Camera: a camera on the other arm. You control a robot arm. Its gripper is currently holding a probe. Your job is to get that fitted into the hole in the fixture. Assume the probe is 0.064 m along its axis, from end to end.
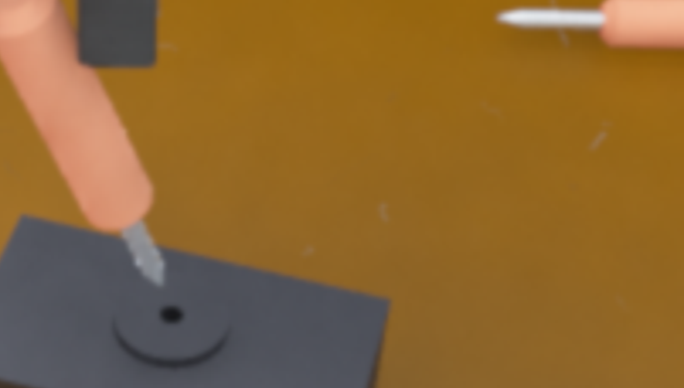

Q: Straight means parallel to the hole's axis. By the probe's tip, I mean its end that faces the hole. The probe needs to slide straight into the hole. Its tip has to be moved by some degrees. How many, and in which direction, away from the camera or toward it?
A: 10 degrees, toward the camera.

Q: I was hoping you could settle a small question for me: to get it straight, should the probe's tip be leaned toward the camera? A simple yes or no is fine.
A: Yes
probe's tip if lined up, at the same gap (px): (173, 277)
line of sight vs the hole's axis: 42 degrees

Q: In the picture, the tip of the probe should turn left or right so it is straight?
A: left

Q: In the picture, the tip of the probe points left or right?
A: right
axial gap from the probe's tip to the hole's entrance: 8 mm
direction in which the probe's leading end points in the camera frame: [0.33, 0.57, 0.75]
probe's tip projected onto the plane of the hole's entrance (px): (160, 323)
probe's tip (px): (162, 285)
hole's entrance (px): (171, 314)
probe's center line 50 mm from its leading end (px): (49, 67)

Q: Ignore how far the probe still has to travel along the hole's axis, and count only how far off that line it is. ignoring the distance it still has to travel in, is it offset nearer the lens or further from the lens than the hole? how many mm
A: nearer the lens, 2 mm

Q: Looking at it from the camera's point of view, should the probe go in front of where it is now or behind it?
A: behind
